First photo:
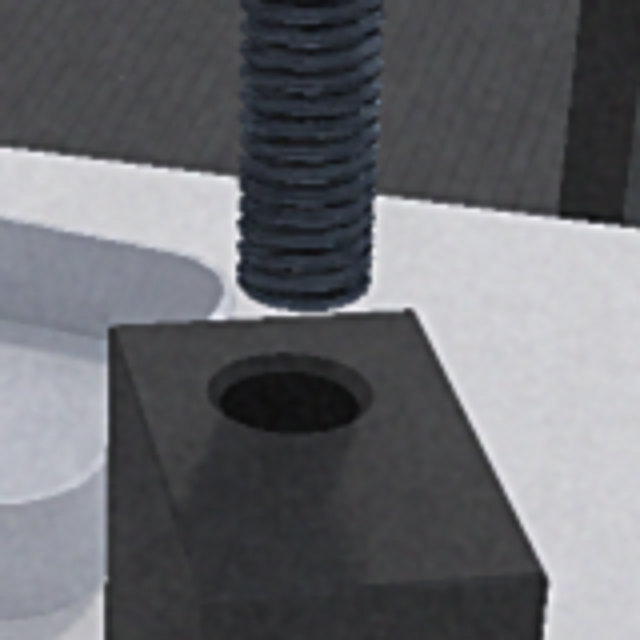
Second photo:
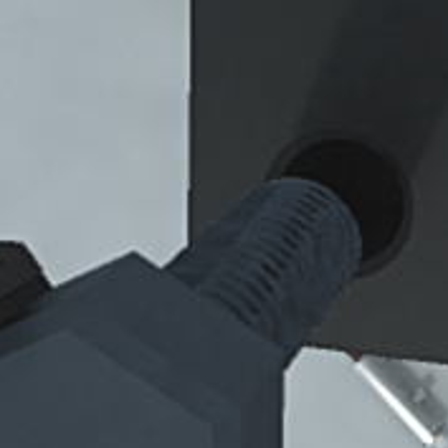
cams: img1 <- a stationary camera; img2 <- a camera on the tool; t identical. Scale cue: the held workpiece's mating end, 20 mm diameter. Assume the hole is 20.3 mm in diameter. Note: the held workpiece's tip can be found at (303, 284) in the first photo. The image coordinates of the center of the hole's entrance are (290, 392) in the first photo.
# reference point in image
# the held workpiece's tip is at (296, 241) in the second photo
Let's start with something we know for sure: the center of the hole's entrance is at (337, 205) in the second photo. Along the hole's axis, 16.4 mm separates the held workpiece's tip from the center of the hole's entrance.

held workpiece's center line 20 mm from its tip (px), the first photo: (308, 151)
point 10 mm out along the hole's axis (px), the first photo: (293, 330)
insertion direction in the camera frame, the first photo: [-0.03, 0.79, 0.61]
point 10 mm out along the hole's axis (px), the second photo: (319, 222)
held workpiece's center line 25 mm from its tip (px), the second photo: (239, 303)
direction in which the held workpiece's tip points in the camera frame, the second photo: [0.13, -0.28, 0.95]
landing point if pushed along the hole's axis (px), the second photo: (328, 212)
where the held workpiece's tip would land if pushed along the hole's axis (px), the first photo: (297, 387)
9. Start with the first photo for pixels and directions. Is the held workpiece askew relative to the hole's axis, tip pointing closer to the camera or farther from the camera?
closer
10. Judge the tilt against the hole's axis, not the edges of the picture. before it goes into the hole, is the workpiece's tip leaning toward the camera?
yes
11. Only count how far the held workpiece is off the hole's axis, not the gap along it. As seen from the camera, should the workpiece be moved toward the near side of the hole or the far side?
near
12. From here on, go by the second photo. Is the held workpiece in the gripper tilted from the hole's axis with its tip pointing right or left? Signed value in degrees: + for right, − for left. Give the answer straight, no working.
-1
